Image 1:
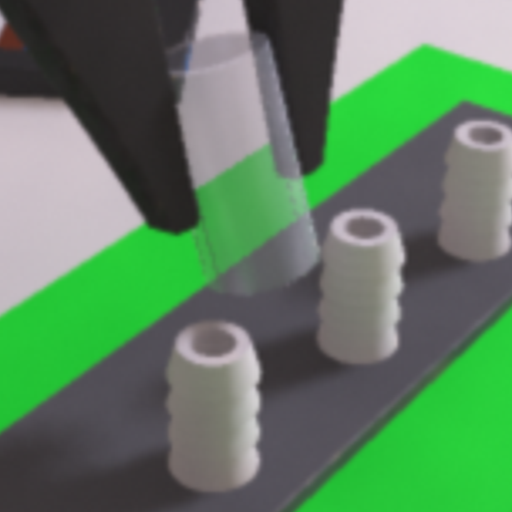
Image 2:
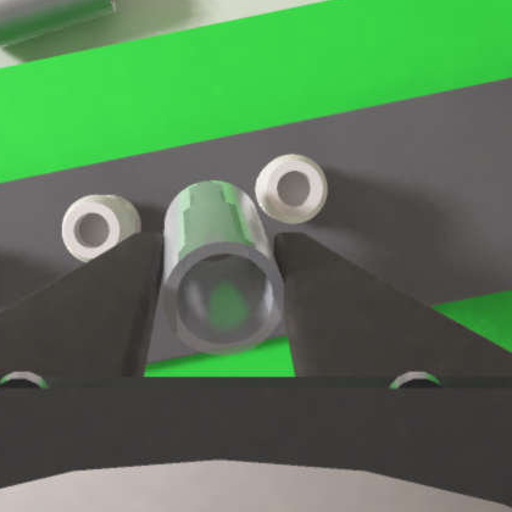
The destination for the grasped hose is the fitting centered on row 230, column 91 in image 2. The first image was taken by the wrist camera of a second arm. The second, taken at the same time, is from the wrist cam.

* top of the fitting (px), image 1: [364, 227]
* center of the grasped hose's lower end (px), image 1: [262, 267]
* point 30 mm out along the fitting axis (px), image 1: [374, 57]
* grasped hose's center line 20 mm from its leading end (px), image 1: [231, 145]
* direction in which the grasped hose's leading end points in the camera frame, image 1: [0.21, 0.88, 0.43]
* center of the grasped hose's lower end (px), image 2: [211, 225]
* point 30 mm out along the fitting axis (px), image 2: [56, 238]
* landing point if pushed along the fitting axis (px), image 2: [212, 225]
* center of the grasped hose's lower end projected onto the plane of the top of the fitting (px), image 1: [262, 282]

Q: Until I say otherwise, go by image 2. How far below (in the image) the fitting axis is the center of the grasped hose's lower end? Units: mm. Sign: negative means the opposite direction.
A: -1

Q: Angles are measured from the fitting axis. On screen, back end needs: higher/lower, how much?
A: Higher, 16°

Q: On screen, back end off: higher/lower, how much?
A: Lower, 16°

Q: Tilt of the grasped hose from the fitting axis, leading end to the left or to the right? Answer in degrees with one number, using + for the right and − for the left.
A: -4

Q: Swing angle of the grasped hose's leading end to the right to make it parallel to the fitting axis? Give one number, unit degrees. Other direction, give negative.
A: 4
